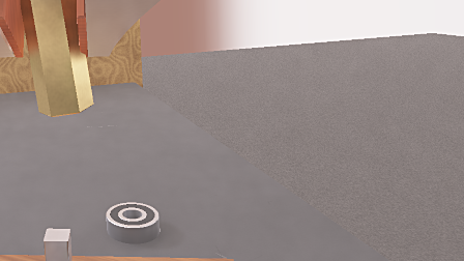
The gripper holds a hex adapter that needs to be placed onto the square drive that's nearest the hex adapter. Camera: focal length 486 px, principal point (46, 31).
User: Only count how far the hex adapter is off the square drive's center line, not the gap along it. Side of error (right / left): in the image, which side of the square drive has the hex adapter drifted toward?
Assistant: Right

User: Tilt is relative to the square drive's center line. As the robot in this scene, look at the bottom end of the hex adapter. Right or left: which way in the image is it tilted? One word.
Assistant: right

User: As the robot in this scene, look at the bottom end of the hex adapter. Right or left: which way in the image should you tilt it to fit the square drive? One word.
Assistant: left

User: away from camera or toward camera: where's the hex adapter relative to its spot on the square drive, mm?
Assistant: toward camera, 2 mm
